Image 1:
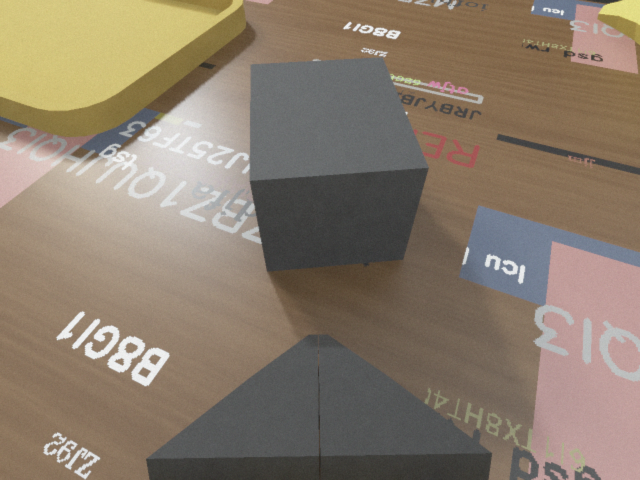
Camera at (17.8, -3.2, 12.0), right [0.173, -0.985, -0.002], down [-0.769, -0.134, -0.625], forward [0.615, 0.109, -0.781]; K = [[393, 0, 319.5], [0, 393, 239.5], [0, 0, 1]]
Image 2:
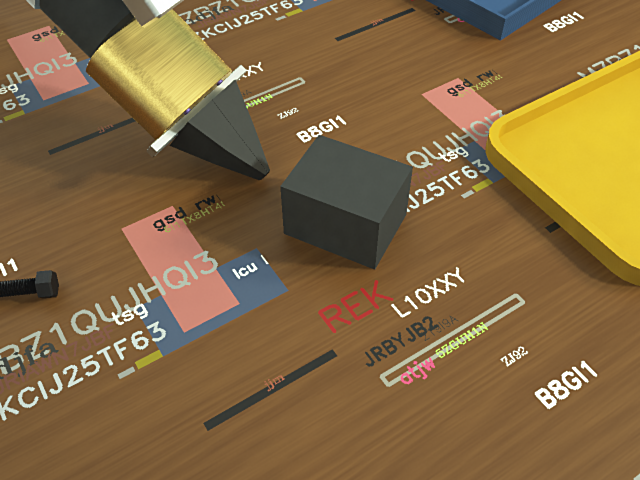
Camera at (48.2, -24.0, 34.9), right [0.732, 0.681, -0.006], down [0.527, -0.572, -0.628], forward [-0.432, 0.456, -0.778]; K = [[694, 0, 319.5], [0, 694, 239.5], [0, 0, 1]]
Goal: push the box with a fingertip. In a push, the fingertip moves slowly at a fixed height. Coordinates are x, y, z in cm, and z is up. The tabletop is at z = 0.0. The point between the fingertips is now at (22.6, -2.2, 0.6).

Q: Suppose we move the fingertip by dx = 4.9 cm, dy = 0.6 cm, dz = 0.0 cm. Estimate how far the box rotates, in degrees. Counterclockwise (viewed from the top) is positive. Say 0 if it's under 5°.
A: 0

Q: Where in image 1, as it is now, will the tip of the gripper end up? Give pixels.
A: (324, 225)

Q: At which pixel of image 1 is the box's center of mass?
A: (326, 161)

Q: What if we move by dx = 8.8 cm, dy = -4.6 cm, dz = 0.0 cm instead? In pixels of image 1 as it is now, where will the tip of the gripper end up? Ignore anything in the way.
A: (459, 173)

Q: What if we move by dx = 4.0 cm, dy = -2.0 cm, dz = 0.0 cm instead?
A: (392, 254)

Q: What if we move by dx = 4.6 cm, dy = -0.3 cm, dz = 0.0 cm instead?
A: (347, 235)

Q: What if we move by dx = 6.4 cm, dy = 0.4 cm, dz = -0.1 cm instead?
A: (335, 200)

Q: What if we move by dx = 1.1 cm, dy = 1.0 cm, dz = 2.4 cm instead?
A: (288, 268)

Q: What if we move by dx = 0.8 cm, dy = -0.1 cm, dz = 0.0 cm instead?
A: (326, 324)
